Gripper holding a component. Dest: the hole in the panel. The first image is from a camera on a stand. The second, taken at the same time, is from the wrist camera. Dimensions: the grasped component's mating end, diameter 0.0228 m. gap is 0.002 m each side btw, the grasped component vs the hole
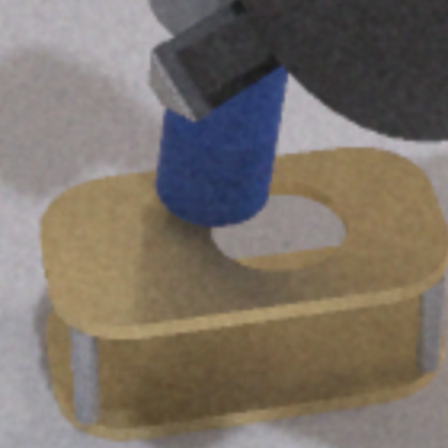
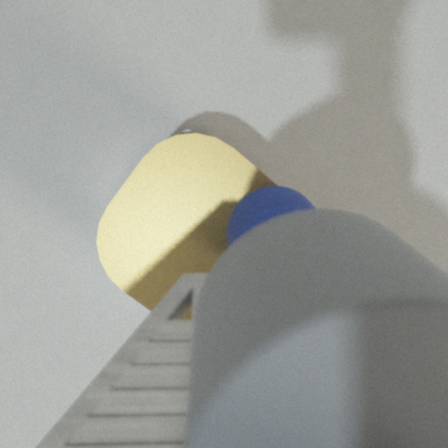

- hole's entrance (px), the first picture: (279, 225)
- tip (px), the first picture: (212, 186)
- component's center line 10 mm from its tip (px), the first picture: (217, 150)
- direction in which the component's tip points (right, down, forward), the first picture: [-0.19, 0.79, 0.58]
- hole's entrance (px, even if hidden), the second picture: (275, 296)
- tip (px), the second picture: (273, 233)
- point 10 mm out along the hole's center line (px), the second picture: (279, 309)
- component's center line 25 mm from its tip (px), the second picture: (289, 268)
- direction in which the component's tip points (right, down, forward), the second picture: [-0.08, -0.39, 0.92]
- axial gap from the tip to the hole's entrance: 2 mm
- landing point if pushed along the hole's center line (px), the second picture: (273, 232)
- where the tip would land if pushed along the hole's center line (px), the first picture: (212, 192)

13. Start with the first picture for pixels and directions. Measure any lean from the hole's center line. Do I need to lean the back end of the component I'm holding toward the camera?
No.

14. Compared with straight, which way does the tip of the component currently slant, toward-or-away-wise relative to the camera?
Away from the camera

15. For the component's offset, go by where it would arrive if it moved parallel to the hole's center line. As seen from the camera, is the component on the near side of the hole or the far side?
far

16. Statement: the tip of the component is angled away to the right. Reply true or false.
false

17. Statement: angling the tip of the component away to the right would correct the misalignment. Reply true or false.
true
